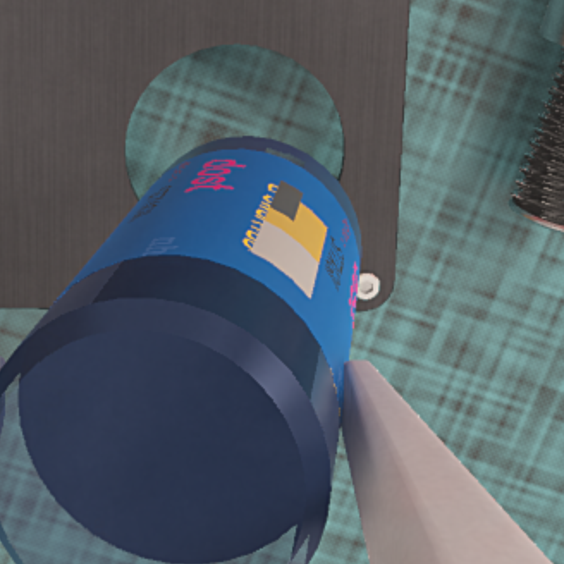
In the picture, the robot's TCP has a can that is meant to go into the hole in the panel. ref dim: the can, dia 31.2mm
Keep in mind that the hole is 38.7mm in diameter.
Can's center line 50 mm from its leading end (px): (182, 396)
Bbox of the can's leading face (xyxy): [156, 147, 347, 334]
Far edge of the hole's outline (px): (249, 255)
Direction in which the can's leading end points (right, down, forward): [0.15, -0.15, 0.98]
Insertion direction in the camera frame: [-0.04, -0.19, 0.98]
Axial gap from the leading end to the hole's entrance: 43.0 mm
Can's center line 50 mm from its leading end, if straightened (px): (276, 420)
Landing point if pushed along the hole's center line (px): (237, 156)
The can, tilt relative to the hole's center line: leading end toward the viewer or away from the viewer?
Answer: Away
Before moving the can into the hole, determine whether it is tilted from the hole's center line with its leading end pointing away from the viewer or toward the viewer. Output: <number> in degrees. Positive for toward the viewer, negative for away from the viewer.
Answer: -4
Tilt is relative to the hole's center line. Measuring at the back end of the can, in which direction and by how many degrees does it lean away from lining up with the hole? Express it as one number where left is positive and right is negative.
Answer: +10°
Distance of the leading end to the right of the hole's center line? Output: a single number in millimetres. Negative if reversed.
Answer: 0.4
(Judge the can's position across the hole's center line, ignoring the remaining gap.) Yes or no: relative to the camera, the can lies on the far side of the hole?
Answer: Yes
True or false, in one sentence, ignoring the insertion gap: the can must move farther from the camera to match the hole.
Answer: False, it must not move farther from the camera.
